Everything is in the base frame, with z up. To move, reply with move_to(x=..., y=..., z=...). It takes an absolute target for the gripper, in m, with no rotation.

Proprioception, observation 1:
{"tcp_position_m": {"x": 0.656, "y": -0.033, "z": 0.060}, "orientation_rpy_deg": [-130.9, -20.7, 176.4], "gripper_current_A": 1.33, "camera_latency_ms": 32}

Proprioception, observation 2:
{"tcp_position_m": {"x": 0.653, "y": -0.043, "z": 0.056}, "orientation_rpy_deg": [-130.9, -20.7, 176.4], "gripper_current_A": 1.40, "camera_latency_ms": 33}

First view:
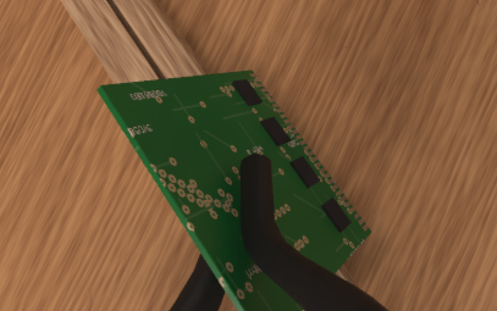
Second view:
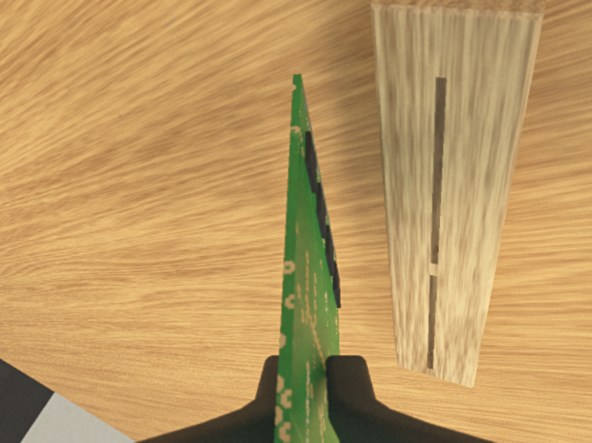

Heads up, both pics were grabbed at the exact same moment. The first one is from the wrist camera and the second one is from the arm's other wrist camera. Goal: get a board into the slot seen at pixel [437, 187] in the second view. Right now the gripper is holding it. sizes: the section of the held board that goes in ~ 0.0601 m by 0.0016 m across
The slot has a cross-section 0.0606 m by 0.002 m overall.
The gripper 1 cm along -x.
move_to(x=0.643, y=-0.043, z=0.056)
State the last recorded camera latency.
33 ms
